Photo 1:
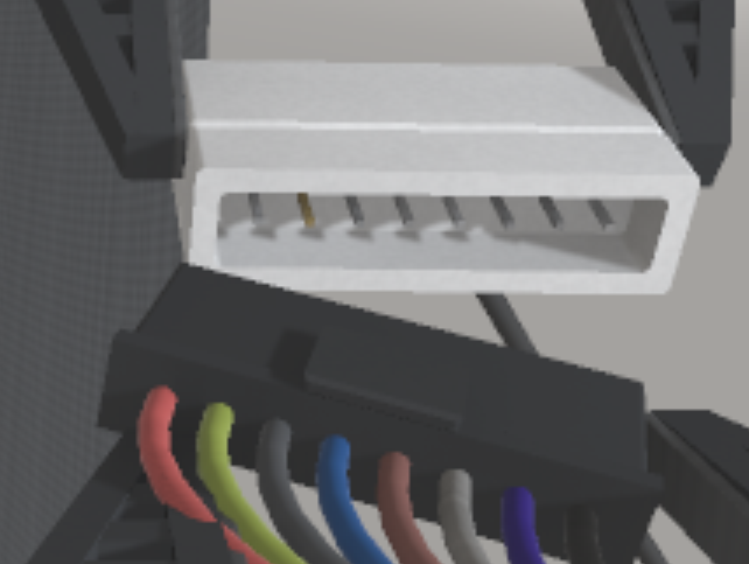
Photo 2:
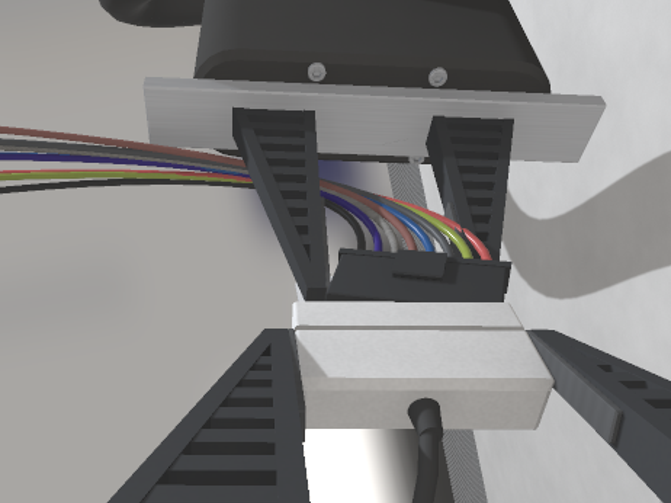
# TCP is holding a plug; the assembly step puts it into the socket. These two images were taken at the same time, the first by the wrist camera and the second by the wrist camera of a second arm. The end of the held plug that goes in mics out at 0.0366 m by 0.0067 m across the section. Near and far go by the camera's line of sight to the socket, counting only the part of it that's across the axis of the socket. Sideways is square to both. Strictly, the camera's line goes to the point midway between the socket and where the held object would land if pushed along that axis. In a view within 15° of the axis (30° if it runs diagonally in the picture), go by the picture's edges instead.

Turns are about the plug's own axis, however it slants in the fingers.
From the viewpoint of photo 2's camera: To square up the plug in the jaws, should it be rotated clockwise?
Yes
